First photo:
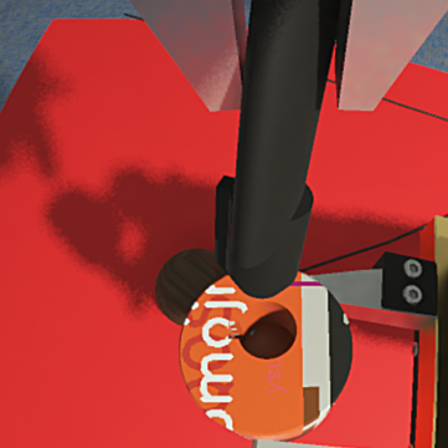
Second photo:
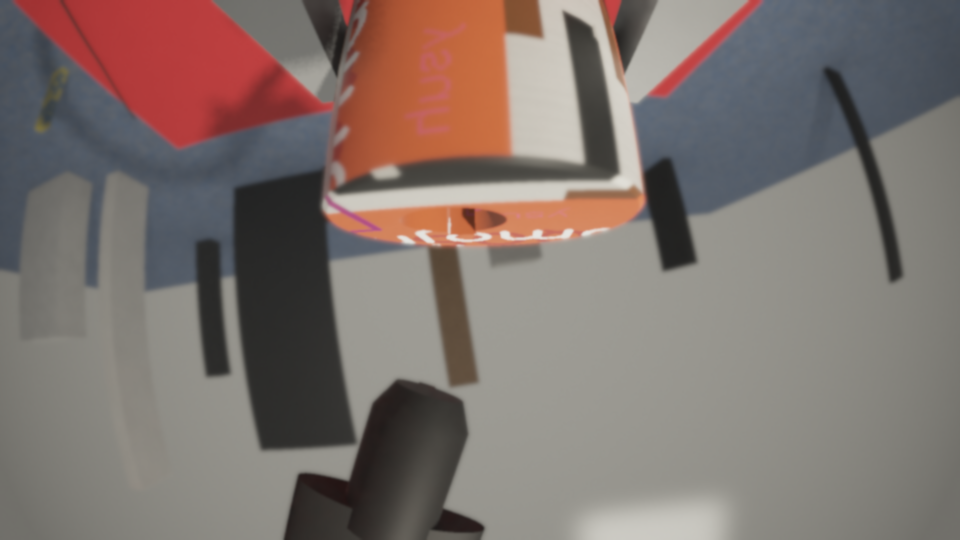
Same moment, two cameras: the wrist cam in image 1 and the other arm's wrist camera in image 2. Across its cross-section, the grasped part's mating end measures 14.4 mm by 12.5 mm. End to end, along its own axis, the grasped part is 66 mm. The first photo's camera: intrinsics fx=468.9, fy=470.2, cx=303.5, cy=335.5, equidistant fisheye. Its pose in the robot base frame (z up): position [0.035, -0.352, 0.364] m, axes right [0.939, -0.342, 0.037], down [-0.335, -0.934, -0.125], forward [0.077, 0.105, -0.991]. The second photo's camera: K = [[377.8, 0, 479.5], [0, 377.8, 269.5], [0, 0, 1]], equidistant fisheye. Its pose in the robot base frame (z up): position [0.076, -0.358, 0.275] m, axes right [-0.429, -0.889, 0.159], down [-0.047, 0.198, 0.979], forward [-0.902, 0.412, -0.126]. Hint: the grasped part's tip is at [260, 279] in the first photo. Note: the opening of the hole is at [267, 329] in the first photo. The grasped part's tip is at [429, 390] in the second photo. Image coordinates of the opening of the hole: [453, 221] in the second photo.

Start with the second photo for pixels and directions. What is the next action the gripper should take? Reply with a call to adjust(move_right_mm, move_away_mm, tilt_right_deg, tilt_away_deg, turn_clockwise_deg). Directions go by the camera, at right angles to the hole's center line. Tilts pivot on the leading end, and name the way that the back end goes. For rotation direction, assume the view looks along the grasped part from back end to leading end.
adjust(3.2, -0.8, 19, 4, -16)
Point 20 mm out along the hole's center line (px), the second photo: [456, 386]
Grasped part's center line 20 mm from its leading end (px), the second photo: [385, 526]
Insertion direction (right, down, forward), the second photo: [-0.02, -0.99, 0.10]
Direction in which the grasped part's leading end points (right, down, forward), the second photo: [0.31, -0.93, 0.20]
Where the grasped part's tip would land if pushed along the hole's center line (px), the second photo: [427, 223]
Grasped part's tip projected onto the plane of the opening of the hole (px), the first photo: [266, 315]
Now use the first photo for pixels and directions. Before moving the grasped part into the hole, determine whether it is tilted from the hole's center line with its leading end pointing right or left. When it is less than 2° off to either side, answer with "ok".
Left
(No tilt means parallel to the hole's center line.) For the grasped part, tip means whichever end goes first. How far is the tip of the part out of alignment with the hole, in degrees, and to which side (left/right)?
11 degrees, left
